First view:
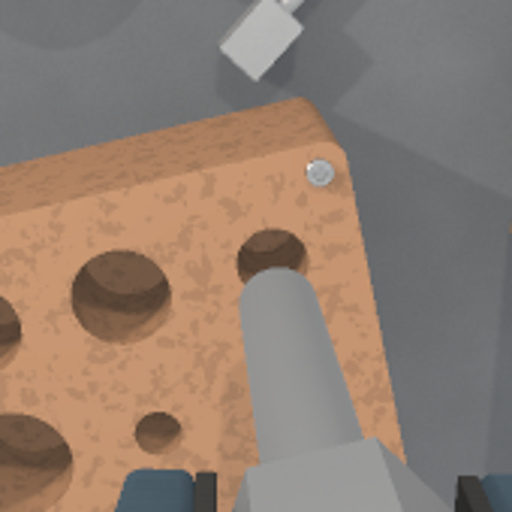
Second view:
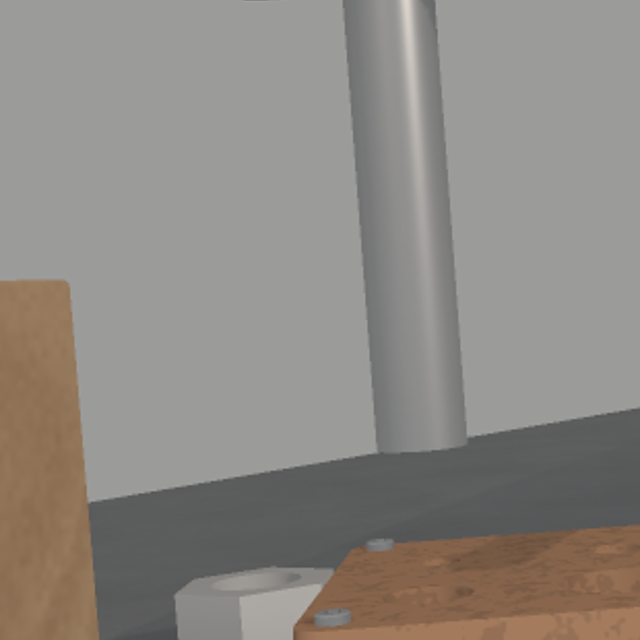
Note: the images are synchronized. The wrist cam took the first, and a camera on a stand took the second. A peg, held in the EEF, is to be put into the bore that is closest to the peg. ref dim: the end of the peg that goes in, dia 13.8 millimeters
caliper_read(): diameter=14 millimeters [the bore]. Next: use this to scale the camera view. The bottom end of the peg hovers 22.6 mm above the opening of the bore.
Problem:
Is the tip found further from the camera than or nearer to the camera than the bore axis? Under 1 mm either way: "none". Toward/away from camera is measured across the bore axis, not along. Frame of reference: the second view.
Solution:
none
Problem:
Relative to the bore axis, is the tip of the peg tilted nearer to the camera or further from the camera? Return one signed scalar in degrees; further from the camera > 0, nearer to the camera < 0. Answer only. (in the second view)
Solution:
0.0
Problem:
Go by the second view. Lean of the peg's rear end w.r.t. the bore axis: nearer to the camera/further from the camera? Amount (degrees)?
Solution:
0.0°
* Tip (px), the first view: (278, 305)
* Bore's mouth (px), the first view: (272, 263)
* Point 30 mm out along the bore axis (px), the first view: (286, 321)
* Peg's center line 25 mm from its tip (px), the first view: (291, 364)
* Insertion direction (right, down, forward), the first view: [-0.04, -0.32, 0.95]
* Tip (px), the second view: (422, 447)
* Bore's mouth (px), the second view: (428, 595)
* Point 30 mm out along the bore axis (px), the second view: (413, 398)
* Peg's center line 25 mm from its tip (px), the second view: (410, 282)
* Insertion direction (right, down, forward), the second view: [0.07, 1.00, 0.04]
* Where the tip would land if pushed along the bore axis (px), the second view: (433, 594)
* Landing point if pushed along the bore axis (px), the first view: (268, 263)
